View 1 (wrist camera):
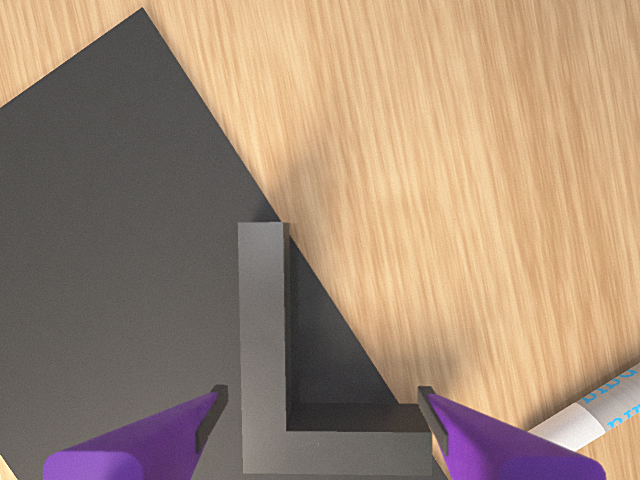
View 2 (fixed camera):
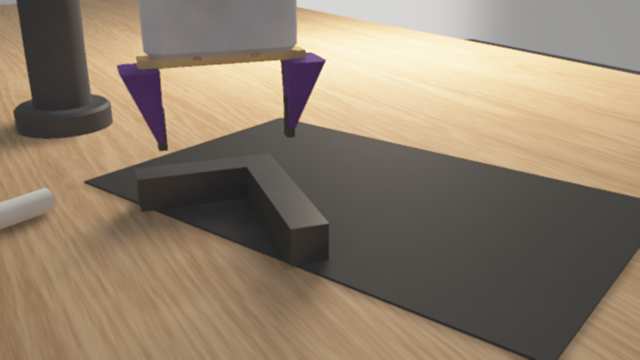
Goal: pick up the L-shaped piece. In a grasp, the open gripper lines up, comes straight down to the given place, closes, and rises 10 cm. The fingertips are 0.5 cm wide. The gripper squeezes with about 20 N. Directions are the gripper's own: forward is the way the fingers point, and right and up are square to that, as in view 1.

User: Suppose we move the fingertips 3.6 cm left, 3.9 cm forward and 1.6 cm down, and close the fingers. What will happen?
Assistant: It's held firmly, and lifts cleanly.

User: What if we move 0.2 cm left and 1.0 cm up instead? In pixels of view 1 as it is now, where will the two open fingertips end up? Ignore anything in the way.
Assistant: (223, 369) and (412, 369)

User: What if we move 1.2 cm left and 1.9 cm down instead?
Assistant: (199, 438) and (385, 440)

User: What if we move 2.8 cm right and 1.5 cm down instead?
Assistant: (300, 431) and (489, 432)

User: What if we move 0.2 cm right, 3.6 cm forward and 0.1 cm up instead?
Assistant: (256, 351) and (399, 352)

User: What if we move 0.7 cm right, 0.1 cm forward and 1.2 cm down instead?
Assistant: (247, 422) and (433, 423)
